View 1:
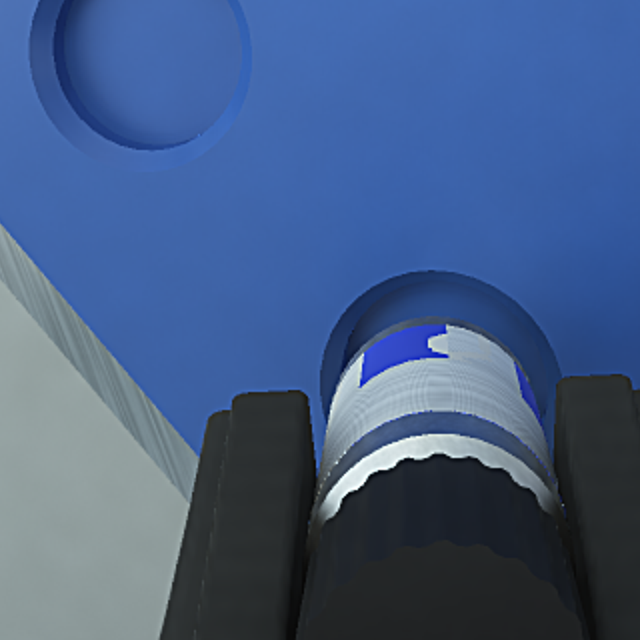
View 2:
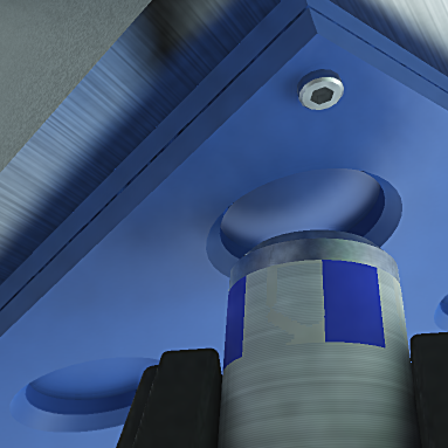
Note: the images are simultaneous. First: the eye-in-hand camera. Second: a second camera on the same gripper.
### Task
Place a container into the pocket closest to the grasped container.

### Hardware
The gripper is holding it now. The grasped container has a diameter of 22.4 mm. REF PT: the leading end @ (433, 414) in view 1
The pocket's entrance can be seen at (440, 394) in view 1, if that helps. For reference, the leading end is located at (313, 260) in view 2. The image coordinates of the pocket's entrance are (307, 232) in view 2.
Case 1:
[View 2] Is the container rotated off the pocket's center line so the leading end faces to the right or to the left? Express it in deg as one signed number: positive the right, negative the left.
11
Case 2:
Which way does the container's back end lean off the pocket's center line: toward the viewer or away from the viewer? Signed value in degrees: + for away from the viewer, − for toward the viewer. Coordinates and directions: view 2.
5
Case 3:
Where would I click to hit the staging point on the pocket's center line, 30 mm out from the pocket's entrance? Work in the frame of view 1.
(383, 579)
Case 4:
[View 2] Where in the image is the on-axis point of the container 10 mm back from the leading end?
(316, 342)
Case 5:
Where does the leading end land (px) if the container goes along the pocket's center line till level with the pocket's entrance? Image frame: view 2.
(307, 232)
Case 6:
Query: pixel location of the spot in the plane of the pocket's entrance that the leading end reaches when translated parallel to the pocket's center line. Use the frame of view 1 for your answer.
(439, 394)
